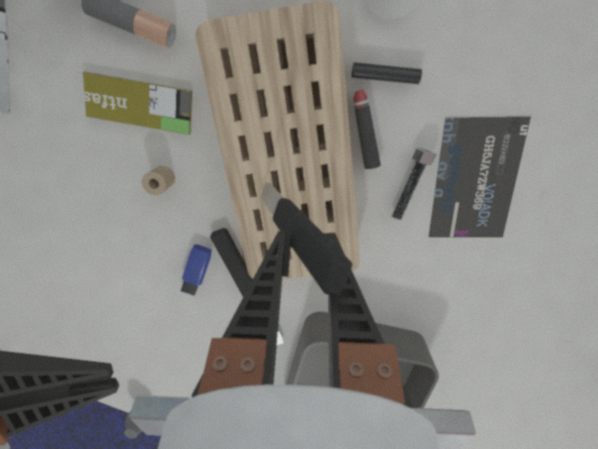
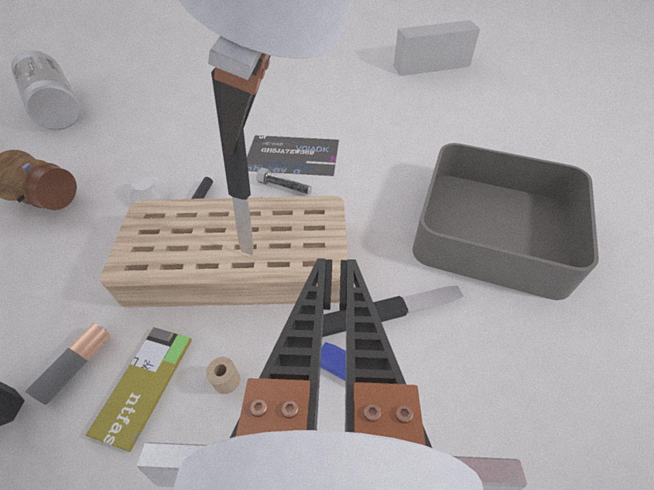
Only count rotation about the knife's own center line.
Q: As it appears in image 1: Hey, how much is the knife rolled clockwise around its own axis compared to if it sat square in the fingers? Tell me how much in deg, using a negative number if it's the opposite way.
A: 20

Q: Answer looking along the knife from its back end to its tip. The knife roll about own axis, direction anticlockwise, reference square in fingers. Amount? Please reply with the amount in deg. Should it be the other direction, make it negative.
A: -20

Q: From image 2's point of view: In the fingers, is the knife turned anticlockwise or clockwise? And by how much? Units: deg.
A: clockwise, 20°
